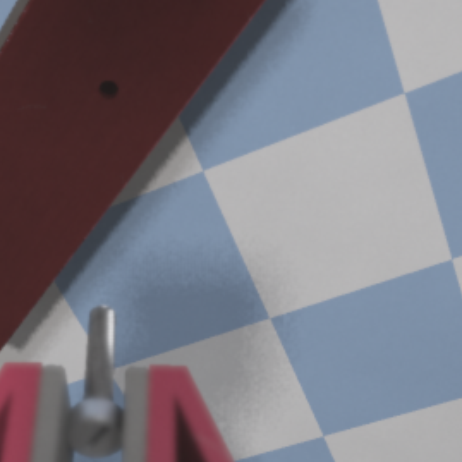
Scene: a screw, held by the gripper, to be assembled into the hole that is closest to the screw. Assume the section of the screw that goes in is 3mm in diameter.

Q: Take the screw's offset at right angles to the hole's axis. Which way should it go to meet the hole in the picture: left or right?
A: Left
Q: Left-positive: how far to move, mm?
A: 3.4 mm
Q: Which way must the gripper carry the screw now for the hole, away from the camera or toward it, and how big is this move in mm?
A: Toward the camera, 0.9 mm.
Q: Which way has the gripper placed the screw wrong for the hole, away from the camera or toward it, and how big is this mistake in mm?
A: Away from the camera, 0.9 mm.
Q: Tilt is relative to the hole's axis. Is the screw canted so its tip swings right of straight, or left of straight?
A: Left
